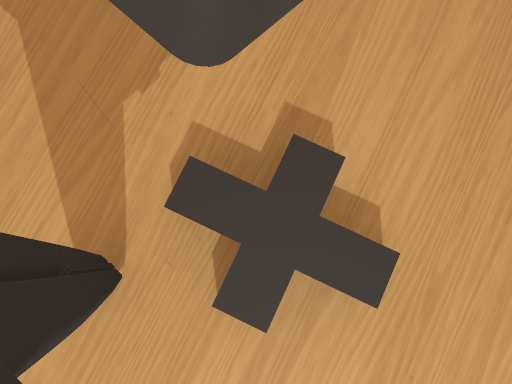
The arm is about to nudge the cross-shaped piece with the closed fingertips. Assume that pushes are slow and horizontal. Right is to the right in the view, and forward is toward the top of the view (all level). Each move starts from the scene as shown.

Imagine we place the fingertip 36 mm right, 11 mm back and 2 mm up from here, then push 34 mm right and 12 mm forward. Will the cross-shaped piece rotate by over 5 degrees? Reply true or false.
true

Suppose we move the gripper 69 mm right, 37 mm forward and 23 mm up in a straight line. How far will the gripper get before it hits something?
About 41 mm

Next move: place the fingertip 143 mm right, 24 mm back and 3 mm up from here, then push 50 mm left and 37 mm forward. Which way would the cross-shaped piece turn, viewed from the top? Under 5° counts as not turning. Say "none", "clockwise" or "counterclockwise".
none

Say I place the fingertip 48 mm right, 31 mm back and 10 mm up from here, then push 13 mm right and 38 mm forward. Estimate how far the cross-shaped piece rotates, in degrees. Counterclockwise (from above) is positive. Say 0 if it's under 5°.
-17

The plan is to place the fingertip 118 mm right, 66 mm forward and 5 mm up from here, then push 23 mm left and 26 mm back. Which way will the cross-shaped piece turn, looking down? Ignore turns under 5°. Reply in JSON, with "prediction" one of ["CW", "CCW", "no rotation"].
{"prediction": "no rotation"}

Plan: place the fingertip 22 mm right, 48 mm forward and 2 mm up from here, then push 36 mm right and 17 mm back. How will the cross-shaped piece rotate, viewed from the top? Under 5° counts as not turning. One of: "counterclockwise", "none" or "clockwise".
none

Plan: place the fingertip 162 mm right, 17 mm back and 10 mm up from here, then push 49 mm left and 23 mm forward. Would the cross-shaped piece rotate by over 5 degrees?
No

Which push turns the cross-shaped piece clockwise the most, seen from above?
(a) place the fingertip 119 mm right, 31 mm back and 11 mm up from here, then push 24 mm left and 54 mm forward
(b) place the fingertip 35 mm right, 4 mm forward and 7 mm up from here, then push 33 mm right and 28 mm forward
(b)
